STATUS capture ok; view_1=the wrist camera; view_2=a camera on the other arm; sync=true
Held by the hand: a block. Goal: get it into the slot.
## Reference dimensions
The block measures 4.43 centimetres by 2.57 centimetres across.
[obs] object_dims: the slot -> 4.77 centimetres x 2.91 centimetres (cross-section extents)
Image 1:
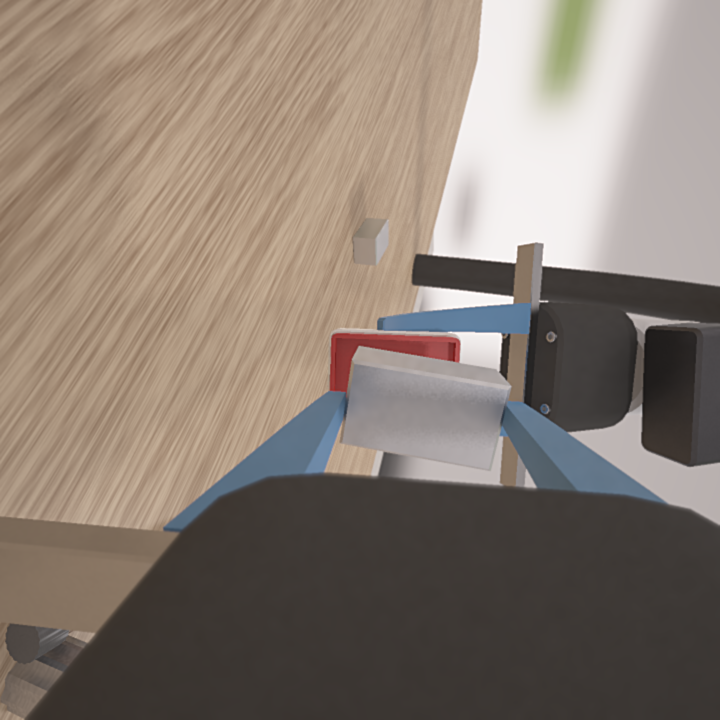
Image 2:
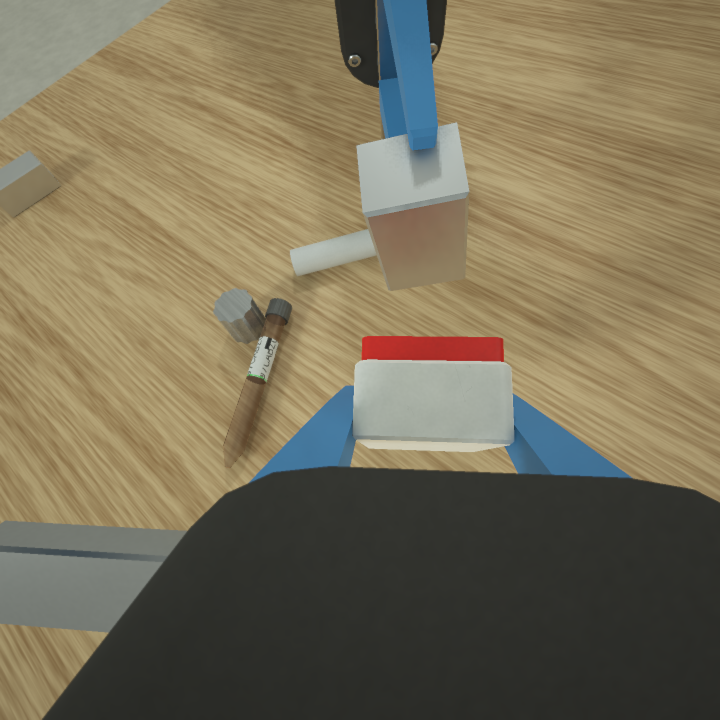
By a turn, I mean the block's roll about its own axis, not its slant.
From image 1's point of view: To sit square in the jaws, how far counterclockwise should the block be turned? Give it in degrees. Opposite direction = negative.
7

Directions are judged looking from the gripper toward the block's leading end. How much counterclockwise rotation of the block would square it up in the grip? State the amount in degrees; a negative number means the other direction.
7
